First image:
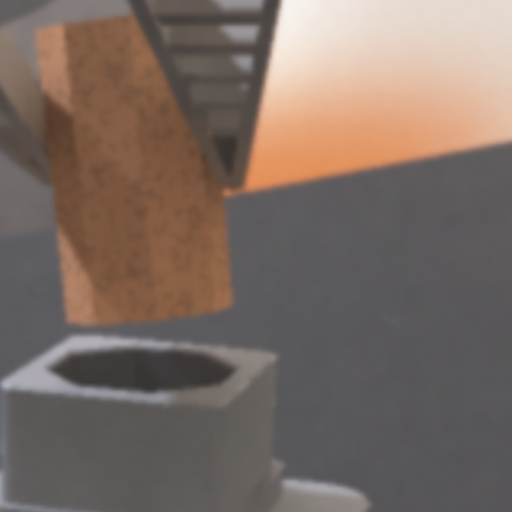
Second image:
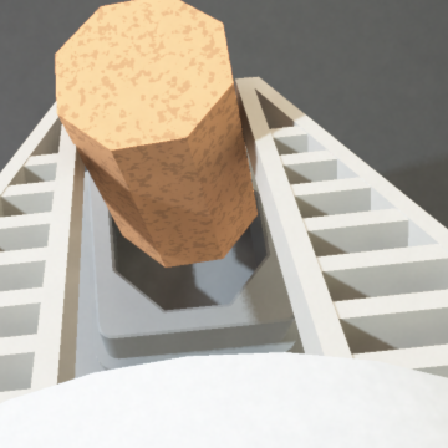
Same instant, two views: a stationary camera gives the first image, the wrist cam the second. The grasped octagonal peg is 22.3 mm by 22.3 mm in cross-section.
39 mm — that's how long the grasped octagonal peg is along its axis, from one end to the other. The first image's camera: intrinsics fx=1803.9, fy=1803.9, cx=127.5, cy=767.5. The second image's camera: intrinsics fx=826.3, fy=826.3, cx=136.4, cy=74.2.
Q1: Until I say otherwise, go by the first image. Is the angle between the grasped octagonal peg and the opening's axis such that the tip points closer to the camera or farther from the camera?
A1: closer
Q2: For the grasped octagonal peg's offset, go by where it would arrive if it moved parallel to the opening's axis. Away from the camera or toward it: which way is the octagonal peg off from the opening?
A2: away
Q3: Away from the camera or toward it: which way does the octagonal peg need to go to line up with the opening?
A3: toward
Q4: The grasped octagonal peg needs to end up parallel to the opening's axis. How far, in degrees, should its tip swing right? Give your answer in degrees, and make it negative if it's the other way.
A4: -7
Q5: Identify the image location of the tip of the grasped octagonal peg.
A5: (150, 313)
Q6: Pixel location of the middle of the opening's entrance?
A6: (142, 367)
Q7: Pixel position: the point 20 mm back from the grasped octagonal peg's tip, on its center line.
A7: (136, 169)
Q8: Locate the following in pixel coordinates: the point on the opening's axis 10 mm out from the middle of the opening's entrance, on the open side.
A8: (143, 298)
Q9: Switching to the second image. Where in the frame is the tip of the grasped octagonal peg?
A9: (186, 199)
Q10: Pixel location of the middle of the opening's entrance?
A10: (187, 231)
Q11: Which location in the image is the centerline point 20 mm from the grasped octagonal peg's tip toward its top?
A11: (166, 141)
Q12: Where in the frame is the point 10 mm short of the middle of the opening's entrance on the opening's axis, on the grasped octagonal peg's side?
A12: (188, 210)
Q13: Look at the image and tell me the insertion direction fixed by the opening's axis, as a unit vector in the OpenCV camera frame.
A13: [0.04, 0.49, 0.87]
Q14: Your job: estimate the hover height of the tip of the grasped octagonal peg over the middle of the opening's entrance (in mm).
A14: 7
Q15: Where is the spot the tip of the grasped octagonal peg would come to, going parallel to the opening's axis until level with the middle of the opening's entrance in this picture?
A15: (185, 214)
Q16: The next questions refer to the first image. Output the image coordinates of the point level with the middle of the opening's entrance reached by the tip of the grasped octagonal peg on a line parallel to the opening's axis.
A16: (149, 362)
